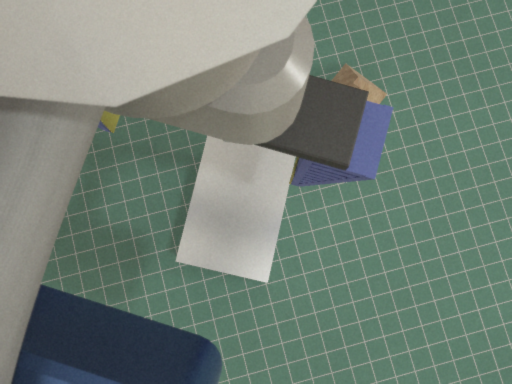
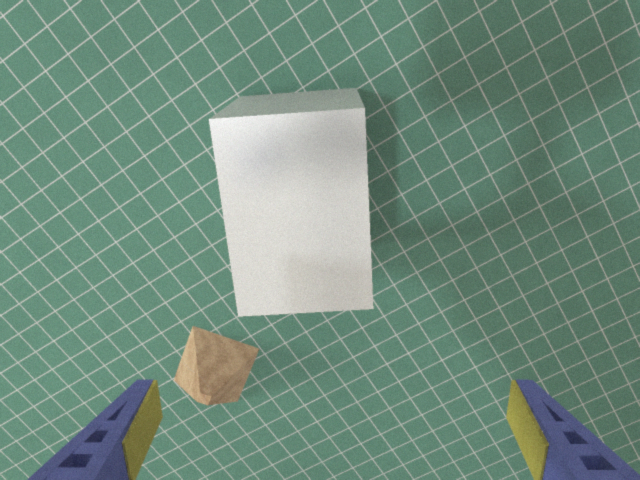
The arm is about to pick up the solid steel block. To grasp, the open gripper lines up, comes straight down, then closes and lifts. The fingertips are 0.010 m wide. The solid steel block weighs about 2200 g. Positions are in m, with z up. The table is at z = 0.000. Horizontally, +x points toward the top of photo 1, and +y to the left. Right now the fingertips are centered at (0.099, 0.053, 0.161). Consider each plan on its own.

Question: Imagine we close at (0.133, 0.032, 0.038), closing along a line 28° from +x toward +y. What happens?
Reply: A finger hits the solid steel block on the way in.

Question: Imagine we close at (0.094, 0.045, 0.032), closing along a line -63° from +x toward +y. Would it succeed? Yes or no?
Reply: No

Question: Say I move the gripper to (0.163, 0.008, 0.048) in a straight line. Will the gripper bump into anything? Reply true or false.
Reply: false
